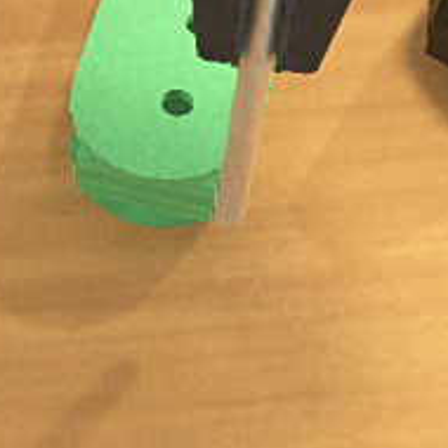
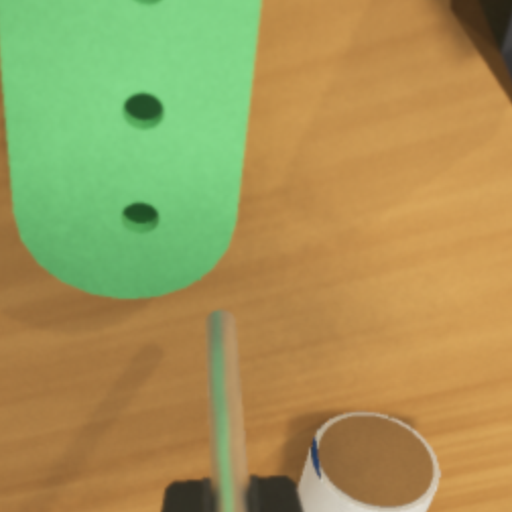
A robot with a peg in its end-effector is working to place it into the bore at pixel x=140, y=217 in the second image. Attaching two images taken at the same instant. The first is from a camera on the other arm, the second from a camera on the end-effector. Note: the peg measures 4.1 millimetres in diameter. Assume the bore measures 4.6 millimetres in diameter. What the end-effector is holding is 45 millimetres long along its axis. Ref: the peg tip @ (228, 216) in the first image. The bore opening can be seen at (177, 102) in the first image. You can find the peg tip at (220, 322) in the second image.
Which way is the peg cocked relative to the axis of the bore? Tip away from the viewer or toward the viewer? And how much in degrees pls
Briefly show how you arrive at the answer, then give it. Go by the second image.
If it were straight, the peg would be seen about 43° from end-on
It's seen about 36° from end-on
Its tail end leans 43 - 36 = 7° toward the viewer, so its tip points away from the viewer
So: 7 degrees away

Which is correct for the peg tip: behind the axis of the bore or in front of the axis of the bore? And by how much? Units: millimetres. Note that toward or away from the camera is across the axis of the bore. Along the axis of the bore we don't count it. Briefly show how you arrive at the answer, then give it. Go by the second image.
The second image: tip at (220, 322), bore at (140, 217)
The first image: tip at (228, 216), bore at (177, 102)
Let g be the gap along the axis, d the offset away from the second image's camera, and s the offset to the right in the second image
s ≈ 10.0 mm
In the second image it looks 13.2 mm out along the axis: 0.6 g + 0.8 d - 0.05 s = 13.2
In the first image it looks -14.2 mm out along the axis: 0.58 g - 0.81 d - 0.08 s = -14.2
Solving: g = 0.4 mm, d = 16.8 mm
So: 16.8 mm behind

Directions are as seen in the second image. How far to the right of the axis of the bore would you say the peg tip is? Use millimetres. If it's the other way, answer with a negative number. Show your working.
Tip at (220, 322), bore at (140, 217)
Gap along the axis ≈ 0.4 mm
Pushed straight in, it lands at (220, 320)
Its miss has a component of 78.7 px to the right
Scale that way ≈ 7.9 px/mm
Offset = 78.7 / 7.9 = 10.0 mm
So: 10.0

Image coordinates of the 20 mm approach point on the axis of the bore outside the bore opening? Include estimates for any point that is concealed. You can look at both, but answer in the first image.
(187, 11)

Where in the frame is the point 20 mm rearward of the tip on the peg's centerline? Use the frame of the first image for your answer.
(246, 115)

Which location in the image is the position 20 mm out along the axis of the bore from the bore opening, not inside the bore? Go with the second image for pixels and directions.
(136, 332)

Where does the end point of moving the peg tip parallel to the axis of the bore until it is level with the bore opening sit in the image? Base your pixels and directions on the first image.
(228, 217)

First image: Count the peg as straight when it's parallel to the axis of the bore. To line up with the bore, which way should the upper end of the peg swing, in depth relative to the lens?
Toward the lens

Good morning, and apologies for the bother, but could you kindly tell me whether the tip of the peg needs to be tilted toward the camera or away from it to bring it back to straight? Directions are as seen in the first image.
Away
